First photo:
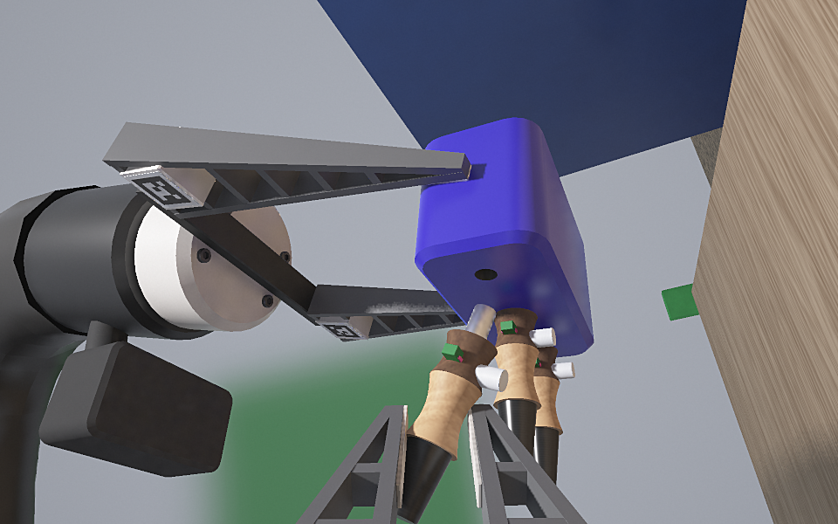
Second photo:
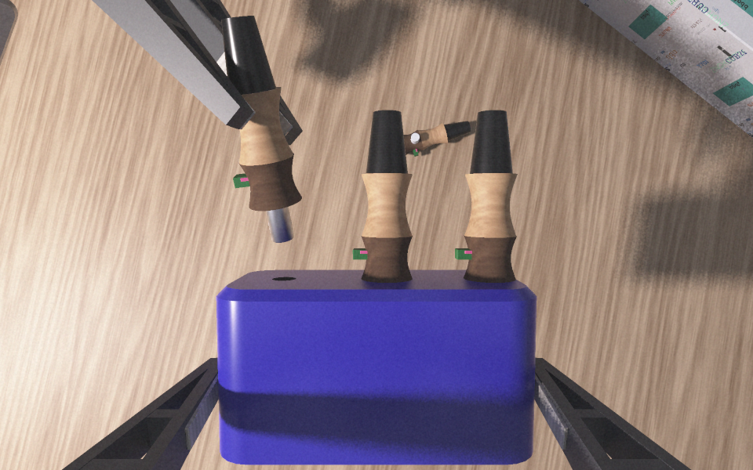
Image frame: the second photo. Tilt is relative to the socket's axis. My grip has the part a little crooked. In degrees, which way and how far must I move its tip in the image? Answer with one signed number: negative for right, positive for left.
10°

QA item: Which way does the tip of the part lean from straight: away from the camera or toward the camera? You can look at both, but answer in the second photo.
The tip leans 17° away from the camera.

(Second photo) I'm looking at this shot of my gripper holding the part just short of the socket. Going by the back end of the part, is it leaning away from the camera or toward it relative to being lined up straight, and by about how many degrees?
Toward the camera, 17°
